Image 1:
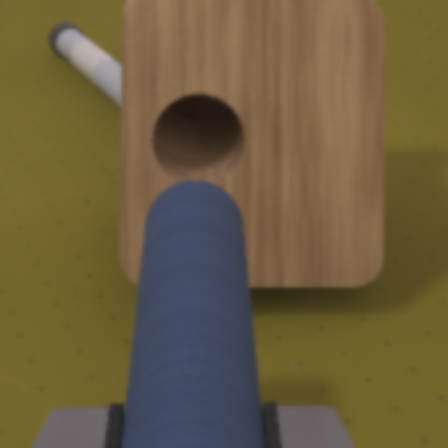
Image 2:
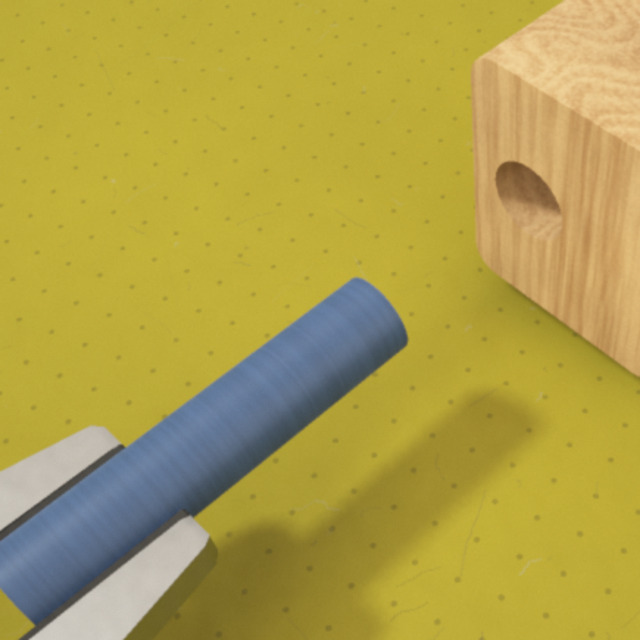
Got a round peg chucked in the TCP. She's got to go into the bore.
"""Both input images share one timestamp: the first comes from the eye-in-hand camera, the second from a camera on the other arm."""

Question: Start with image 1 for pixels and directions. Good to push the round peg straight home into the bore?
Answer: Yes. It's lined up and straight, so push it straight in.
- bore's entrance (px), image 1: [198, 139]
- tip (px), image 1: [194, 229]
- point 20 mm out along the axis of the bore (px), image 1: [198, 177]
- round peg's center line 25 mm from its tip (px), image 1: [193, 305]
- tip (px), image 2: [378, 313]
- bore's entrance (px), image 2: [528, 201]
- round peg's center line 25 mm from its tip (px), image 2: [278, 390]
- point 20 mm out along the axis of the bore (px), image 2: [462, 253]
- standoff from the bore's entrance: 42 mm
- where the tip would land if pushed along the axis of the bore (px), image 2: [525, 199]
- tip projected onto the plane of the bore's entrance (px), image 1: [194, 138]
